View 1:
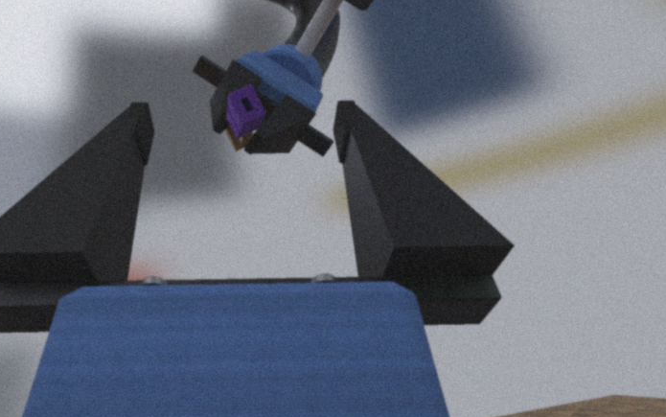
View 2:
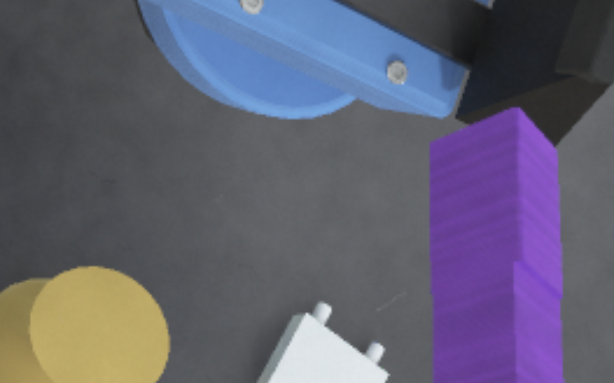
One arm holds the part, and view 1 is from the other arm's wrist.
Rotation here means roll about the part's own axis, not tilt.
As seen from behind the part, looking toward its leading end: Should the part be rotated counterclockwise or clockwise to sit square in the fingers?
Clockwise

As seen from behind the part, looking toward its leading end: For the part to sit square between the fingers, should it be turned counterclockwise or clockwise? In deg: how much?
Clockwise, 30°
